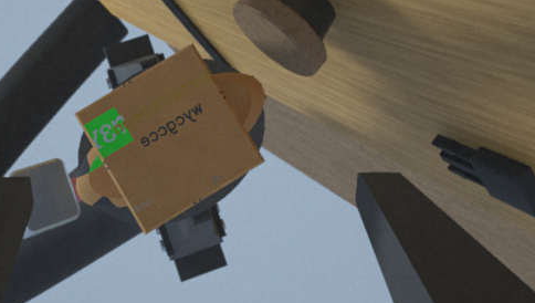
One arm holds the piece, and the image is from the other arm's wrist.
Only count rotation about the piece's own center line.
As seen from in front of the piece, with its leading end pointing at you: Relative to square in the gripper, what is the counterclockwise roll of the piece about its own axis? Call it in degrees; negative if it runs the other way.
12

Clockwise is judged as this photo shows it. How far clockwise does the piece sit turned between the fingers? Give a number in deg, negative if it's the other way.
-12

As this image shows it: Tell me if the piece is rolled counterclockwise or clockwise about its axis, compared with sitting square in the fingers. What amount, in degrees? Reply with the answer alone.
Counterclockwise, 12°

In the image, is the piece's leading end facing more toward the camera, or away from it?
Toward

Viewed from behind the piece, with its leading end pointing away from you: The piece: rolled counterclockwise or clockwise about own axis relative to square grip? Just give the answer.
Clockwise
